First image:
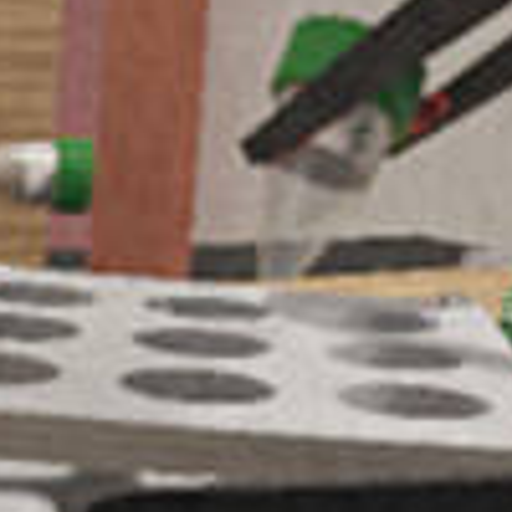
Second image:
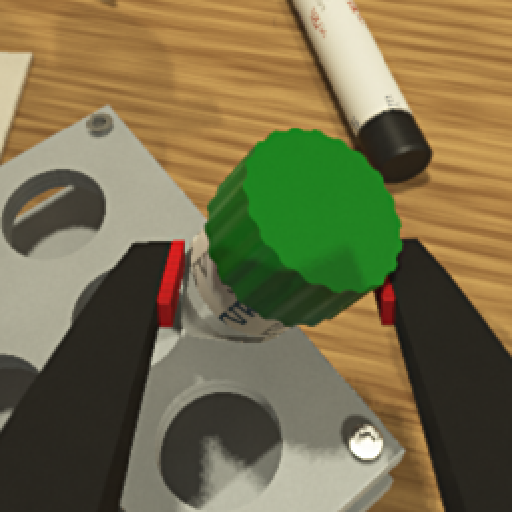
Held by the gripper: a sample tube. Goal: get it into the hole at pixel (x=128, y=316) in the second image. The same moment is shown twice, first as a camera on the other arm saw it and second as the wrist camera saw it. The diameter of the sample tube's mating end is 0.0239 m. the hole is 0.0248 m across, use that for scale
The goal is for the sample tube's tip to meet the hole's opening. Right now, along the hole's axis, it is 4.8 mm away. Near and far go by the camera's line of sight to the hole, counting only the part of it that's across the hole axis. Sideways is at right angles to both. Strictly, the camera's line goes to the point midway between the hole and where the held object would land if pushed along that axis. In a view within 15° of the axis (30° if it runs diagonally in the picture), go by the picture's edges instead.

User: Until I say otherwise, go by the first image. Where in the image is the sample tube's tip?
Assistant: (271, 279)
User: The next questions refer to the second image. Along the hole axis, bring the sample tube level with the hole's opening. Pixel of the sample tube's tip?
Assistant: (197, 331)
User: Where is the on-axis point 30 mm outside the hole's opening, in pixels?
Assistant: (101, 249)
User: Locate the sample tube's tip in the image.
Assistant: (195, 322)
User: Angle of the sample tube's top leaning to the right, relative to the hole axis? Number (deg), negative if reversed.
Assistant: 28
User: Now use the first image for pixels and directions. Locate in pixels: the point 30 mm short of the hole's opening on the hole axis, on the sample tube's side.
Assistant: (219, 151)
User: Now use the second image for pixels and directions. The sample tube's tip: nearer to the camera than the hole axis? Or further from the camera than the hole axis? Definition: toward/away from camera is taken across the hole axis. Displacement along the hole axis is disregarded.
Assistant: nearer
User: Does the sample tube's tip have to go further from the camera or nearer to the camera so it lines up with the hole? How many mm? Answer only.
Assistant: further, 8.9 mm
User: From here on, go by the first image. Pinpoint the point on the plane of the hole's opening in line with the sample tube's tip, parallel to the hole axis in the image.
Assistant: (269, 303)
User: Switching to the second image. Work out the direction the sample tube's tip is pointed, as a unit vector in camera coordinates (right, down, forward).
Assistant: [-0.46, 0.54, 0.70]
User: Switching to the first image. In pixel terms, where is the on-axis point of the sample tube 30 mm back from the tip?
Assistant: (325, 144)
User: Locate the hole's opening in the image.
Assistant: (206, 307)
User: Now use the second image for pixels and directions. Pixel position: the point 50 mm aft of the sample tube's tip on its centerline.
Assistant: (320, 210)
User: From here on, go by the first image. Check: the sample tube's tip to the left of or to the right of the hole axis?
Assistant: right
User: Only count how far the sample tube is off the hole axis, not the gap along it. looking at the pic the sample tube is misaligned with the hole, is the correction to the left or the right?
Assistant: to the left
